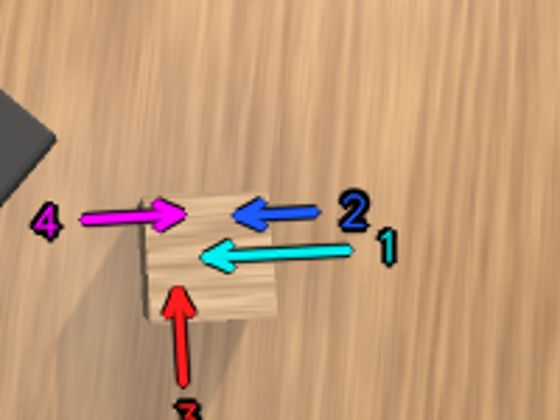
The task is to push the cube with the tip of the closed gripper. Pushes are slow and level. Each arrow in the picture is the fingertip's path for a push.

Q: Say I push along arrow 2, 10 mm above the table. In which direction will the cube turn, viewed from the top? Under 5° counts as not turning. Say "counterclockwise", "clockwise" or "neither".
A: counterclockwise
